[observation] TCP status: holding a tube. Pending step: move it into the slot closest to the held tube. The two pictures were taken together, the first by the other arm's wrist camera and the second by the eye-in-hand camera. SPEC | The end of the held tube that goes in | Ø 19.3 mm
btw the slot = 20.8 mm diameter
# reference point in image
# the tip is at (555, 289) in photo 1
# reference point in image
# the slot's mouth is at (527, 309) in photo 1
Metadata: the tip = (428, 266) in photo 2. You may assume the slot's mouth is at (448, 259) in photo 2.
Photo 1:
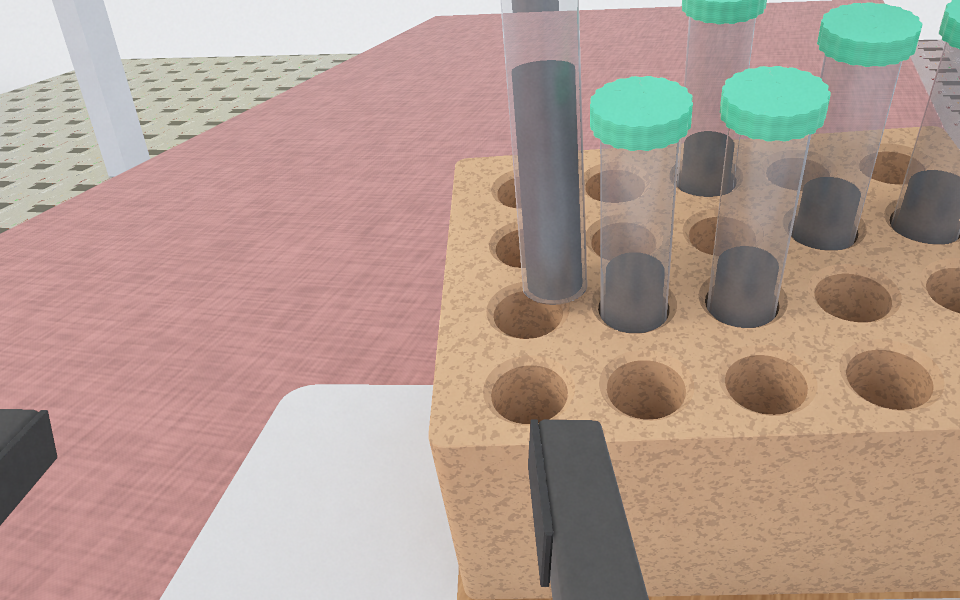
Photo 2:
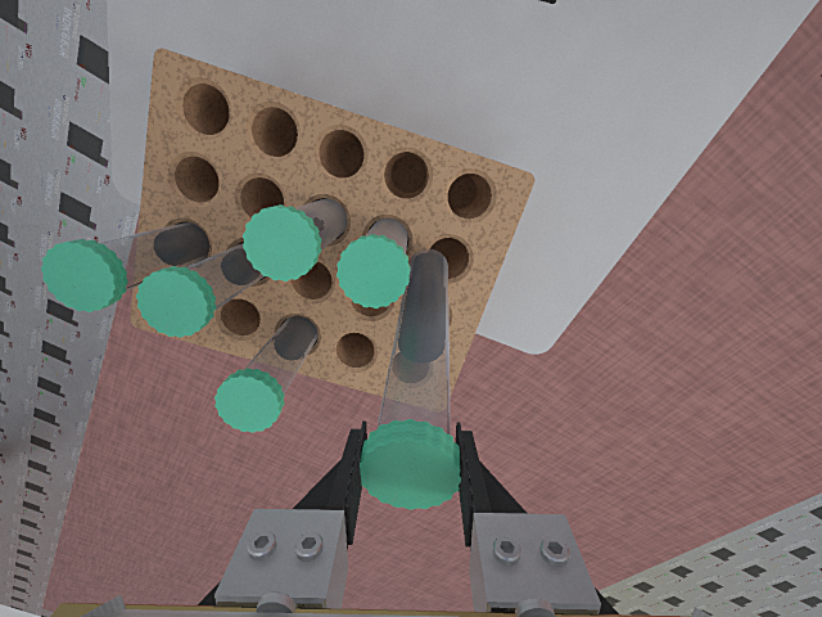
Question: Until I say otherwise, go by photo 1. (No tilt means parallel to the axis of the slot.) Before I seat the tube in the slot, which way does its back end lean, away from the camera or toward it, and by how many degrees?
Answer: Away from the camera, by 11 degrees.

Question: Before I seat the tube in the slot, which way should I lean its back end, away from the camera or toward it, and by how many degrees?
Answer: Toward the camera, by 11 degrees.

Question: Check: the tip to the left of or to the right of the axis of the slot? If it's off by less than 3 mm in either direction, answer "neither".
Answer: Right

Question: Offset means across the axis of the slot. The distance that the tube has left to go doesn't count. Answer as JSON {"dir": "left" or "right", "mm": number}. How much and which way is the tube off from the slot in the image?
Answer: {"dir": "right", "mm": 9}

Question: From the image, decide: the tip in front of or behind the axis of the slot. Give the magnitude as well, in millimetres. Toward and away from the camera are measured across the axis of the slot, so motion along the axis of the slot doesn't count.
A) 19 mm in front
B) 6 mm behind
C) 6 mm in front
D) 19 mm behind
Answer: B

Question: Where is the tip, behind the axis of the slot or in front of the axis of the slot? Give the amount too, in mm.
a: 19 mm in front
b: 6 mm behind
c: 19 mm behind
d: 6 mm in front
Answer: b
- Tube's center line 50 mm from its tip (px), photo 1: (546, 129)
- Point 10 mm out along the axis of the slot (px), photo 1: (525, 284)
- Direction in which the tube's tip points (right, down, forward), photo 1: [0.09, 0.85, 0.52]
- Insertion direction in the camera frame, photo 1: [0.10, 0.73, 0.67]
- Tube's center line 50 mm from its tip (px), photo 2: (423, 319)
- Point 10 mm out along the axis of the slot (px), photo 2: (449, 263)
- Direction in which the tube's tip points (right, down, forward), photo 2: [0.07, -0.50, 0.86]
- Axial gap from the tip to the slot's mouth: 2 mm
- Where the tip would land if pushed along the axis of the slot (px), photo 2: (428, 265)
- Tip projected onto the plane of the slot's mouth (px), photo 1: (555, 294)

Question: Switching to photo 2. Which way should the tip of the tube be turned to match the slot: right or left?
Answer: Left

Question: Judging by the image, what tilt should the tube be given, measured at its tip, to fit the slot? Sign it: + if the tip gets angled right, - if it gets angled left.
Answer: -3°
